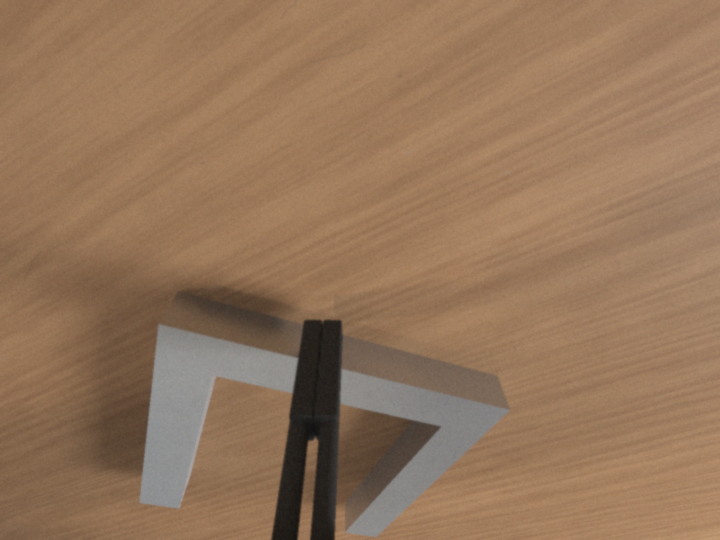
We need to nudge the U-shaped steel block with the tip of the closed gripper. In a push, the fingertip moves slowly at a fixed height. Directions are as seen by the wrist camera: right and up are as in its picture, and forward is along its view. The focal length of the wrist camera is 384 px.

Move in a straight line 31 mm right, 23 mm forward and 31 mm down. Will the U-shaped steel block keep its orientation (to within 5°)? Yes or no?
No

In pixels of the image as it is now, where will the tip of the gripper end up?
(407, 399)

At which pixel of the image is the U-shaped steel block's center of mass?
(311, 428)

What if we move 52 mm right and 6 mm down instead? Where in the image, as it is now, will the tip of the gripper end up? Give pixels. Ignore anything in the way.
(476, 348)
